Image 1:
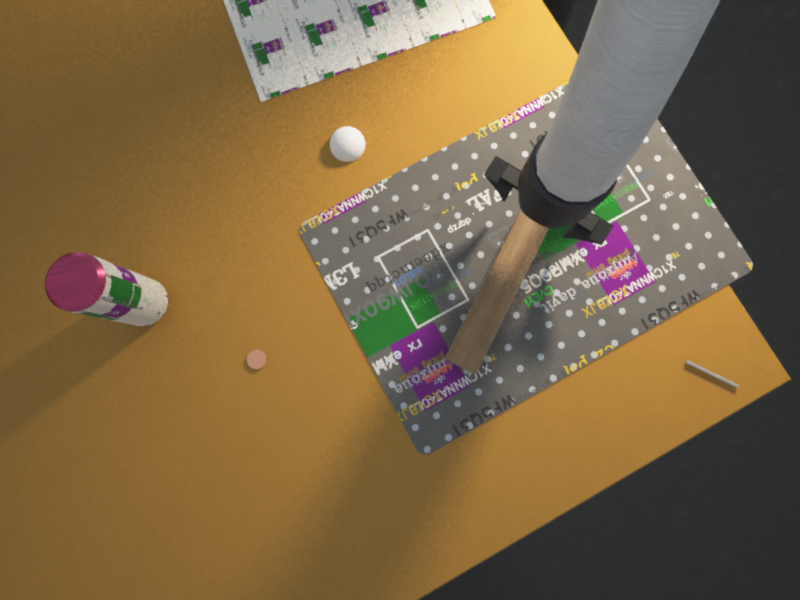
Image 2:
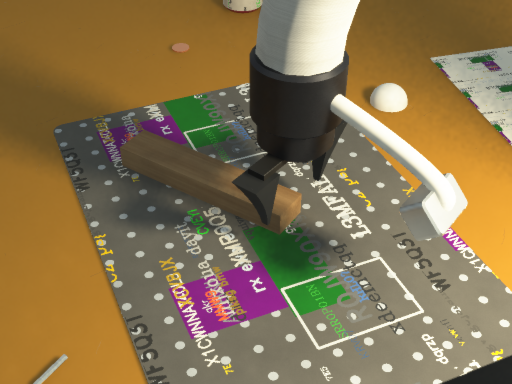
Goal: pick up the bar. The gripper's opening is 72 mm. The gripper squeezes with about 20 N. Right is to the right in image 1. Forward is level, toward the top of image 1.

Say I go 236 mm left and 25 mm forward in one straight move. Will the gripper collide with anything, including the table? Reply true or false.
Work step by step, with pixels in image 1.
Path of the gripper's tip: [534, 217] to [316, 195]
Height above the table: 24 mm to 24 mm
Nothing is in the way.
Answer: false
